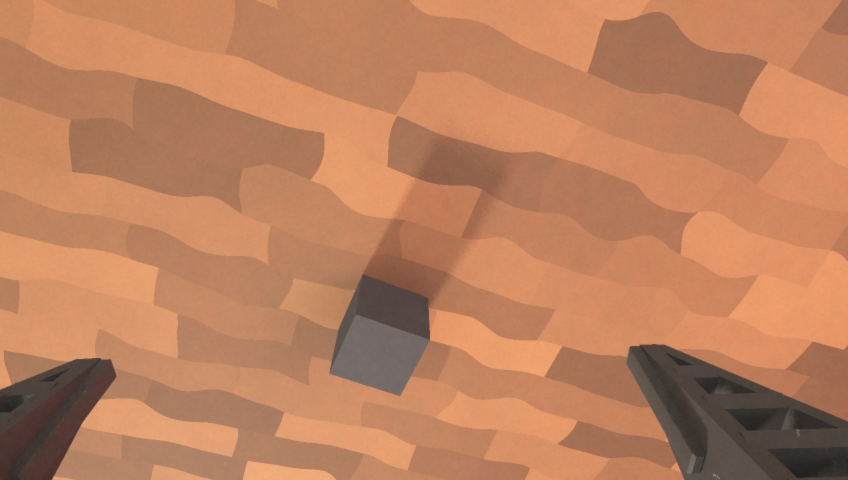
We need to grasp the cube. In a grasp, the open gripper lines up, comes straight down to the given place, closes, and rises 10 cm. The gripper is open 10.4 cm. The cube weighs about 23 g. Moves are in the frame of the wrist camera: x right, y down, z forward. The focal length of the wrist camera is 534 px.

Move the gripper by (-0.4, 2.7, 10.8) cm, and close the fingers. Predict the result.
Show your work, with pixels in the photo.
Open fingertips: (259, 371) and (516, 364)
Their height above the table: 1.9 cm
Way in: clear.
The fingers overlap it by 1.0 cm from their tips.
They meet a corner or a slope.
That's too steep for friction to hold.
Answer: It slips out as the fingers close.
